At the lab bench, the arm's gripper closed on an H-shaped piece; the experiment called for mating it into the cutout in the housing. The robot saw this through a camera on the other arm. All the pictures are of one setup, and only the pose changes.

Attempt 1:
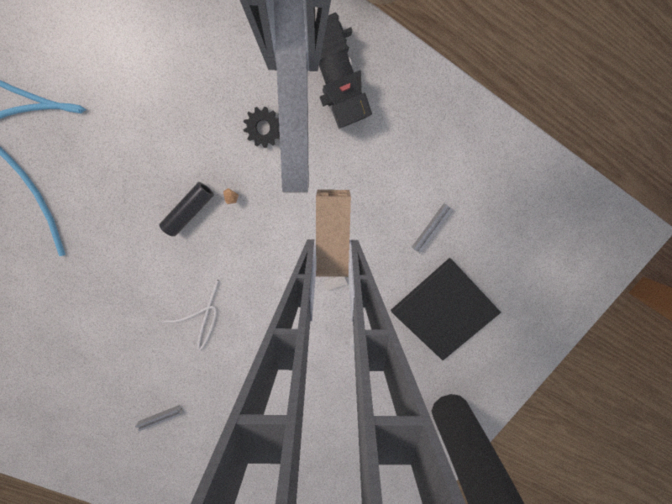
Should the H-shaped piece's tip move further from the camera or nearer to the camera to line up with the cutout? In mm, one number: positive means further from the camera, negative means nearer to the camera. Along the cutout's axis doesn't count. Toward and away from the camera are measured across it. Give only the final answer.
0.3

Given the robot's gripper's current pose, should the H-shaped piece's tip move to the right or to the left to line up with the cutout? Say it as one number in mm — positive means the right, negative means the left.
14.3

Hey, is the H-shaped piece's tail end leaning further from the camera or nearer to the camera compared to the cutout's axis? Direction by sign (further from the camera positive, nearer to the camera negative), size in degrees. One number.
-2.1

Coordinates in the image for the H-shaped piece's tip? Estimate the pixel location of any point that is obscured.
x=296, y=189

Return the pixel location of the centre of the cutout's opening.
x=333, y=193

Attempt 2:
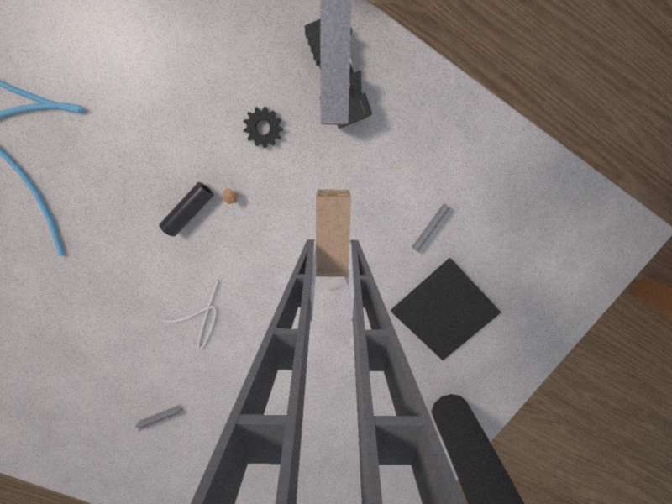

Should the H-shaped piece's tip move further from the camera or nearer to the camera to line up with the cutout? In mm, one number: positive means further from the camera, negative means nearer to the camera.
0.0

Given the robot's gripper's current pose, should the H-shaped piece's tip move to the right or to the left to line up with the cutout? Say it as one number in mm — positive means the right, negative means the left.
0.0

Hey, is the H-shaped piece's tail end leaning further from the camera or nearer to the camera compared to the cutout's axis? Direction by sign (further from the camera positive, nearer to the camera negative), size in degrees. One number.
0.0

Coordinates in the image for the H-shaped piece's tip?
x=334, y=124

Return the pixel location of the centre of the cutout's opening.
x=333, y=193

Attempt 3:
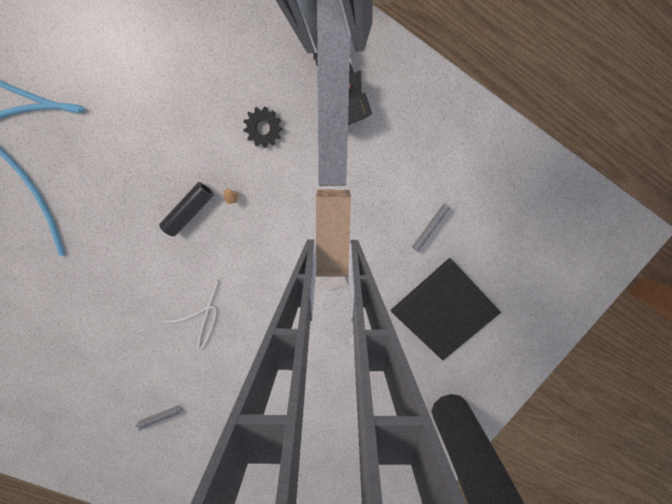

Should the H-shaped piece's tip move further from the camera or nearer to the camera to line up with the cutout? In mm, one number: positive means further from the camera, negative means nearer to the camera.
10.4

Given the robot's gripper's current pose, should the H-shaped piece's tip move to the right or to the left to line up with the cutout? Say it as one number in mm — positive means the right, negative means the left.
0.5

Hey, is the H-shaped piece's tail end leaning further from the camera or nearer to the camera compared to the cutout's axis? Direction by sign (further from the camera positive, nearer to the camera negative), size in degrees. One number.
-0.3

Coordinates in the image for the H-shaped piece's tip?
x=332, y=183

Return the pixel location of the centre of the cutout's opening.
x=333, y=193

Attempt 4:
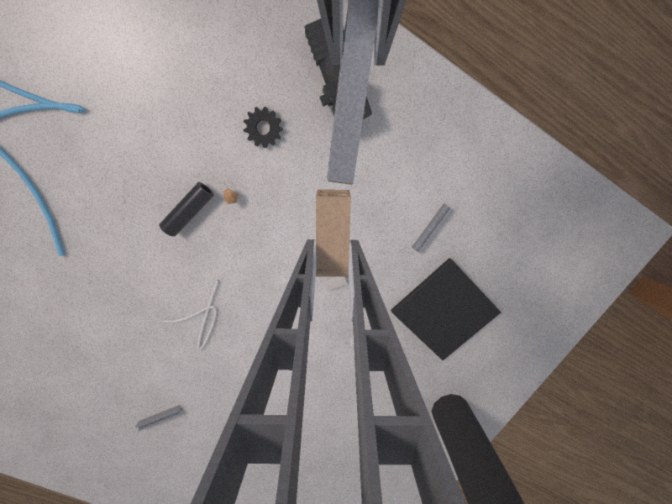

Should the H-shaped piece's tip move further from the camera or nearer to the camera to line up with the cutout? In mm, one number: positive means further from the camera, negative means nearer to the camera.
1.2

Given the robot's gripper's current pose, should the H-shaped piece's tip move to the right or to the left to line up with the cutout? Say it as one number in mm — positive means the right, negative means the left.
-2.2

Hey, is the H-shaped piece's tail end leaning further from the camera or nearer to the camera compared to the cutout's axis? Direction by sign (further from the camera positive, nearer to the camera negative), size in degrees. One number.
3.9

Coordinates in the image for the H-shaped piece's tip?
x=339, y=181

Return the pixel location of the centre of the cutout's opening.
x=333, y=193

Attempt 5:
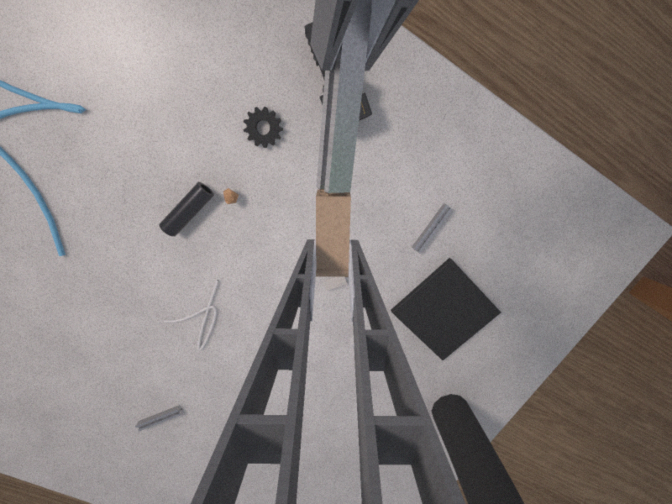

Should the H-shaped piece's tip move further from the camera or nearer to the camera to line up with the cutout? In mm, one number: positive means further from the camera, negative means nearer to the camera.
2.4

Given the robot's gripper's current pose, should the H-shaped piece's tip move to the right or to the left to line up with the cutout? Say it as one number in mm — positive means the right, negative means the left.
0.2

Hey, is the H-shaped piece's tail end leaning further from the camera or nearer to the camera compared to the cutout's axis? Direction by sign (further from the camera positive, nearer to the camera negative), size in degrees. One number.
-0.3

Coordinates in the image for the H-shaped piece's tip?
x=333, y=190

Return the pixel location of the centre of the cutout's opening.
x=333, y=193

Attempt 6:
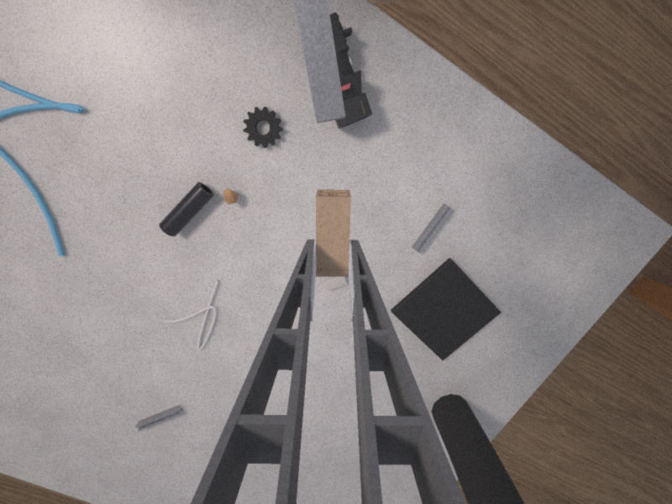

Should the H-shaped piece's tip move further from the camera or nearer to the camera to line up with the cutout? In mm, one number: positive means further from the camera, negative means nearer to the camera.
8.3

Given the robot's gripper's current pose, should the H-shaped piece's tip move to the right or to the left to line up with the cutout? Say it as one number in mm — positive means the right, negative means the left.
1.1

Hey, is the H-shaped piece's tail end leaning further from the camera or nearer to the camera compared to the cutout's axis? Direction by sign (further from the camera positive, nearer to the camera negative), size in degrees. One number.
-0.4

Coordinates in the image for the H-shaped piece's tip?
x=331, y=120

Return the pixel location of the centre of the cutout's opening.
x=333, y=193

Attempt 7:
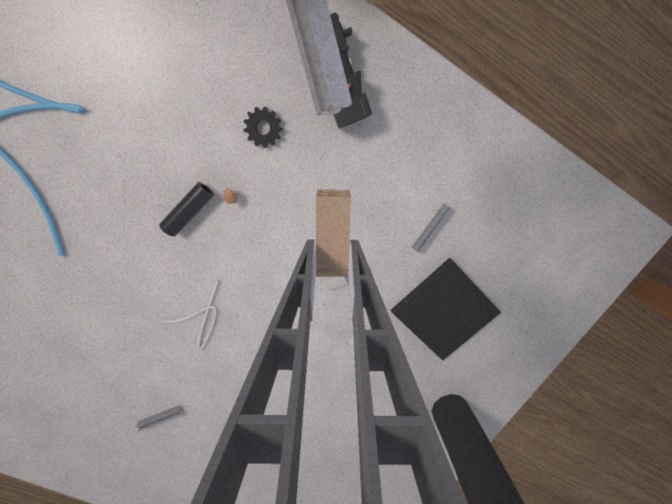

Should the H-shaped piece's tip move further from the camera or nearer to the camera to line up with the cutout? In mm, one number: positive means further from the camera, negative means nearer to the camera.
-2.6

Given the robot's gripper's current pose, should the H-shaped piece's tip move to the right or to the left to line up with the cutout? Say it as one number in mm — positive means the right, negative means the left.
0.0

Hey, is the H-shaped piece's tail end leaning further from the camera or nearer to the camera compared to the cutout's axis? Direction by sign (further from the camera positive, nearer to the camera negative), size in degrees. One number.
12.3

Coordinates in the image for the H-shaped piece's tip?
x=334, y=110

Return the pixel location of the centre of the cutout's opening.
x=333, y=193

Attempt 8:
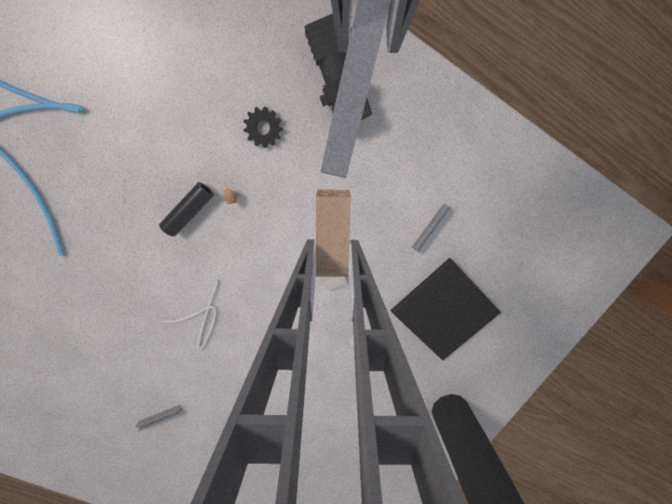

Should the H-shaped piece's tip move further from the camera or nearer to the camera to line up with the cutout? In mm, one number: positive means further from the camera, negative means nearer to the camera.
3.6

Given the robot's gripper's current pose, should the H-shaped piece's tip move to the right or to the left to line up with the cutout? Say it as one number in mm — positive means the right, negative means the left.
0.2

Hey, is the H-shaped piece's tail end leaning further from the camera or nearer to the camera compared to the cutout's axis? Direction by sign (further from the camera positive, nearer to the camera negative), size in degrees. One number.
0.3

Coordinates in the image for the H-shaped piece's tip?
x=333, y=173

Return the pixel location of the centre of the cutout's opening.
x=333, y=193
